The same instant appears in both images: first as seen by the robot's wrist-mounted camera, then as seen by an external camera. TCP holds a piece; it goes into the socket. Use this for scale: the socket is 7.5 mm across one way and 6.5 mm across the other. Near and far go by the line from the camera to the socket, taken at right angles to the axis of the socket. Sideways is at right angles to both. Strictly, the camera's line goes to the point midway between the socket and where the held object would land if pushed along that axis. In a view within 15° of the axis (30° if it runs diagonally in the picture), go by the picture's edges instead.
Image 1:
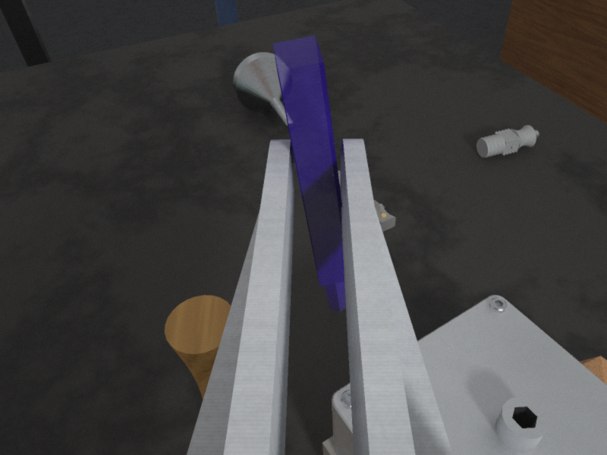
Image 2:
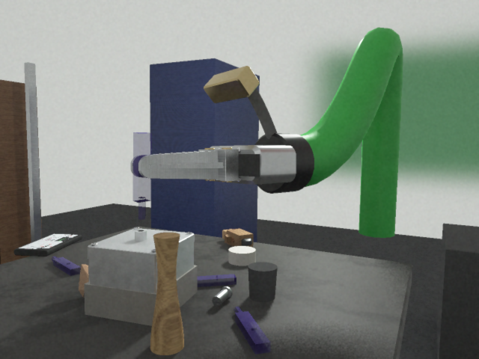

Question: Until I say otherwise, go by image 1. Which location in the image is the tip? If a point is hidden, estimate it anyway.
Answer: (338, 302)

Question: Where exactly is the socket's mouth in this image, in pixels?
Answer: (524, 417)

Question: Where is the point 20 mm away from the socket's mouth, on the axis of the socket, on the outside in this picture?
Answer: (543, 383)

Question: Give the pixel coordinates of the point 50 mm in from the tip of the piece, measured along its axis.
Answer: (316, 170)

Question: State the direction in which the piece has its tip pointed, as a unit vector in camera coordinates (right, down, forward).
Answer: [0.15, 0.73, 0.67]

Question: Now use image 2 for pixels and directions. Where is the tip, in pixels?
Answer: (141, 218)

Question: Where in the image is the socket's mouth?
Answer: (140, 230)

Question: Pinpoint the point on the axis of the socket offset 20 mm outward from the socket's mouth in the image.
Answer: (140, 212)

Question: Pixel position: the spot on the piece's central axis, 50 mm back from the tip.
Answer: (142, 165)

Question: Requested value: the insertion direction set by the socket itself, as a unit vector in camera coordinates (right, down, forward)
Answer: [-0.01, 1.00, 0.09]

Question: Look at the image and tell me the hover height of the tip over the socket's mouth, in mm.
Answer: 24.8 mm

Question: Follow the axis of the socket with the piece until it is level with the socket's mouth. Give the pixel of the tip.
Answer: (142, 245)

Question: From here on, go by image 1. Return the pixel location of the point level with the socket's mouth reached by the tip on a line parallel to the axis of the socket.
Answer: (338, 347)

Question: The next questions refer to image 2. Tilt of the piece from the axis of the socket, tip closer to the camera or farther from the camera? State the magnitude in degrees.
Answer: farther, 5 deg

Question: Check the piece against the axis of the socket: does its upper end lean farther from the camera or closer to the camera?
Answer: closer

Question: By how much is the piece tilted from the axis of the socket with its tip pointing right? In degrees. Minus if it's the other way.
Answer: -1

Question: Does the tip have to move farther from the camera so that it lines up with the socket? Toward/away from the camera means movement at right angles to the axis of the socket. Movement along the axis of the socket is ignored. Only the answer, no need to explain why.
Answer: yes
